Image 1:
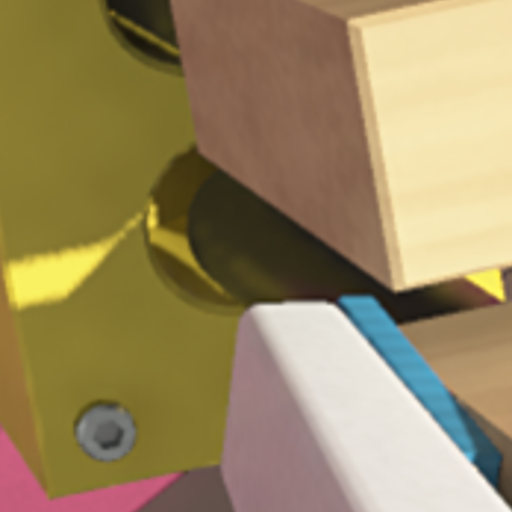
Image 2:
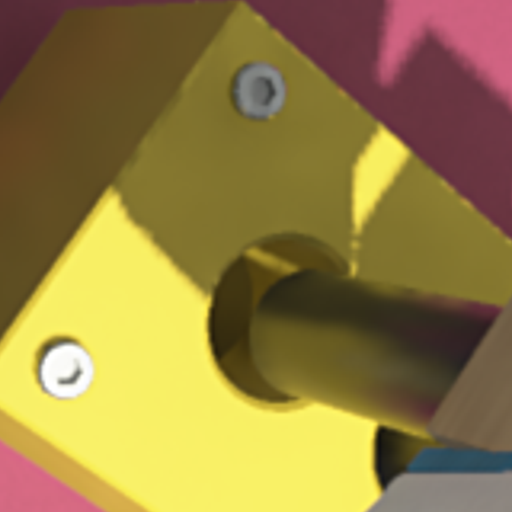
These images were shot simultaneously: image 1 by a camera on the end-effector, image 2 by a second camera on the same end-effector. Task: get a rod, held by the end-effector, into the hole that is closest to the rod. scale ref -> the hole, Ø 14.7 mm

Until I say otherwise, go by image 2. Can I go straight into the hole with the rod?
Yes. It's lined up and straight, so slide it straight in.
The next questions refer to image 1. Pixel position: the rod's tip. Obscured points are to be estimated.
(253, 223)
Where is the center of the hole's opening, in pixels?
(240, 222)
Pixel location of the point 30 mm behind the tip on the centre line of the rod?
(438, 362)
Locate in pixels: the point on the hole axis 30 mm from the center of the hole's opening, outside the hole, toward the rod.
(416, 358)
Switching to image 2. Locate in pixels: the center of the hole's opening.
(286, 322)
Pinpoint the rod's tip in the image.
(305, 332)
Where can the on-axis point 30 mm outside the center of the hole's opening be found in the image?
(459, 365)
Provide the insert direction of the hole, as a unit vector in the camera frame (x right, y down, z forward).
[-0.54, -0.15, 0.83]
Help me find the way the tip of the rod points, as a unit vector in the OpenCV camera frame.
[-0.53, -0.15, 0.83]
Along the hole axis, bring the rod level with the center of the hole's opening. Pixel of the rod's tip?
(291, 329)
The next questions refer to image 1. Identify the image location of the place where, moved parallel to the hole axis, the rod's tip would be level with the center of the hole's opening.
(240, 213)
